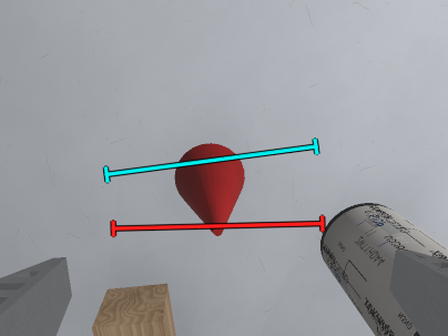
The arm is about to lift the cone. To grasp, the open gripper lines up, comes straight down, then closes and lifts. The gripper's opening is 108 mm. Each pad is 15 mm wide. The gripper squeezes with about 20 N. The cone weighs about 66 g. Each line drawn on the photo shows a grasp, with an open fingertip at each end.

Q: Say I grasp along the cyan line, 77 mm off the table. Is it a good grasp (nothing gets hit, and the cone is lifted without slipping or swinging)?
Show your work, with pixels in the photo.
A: Open fingertips: (106, 174) and (316, 146)
Way in: clear.
Between the pads: nothing. They close 18 mm to the side of it.
Answer: No
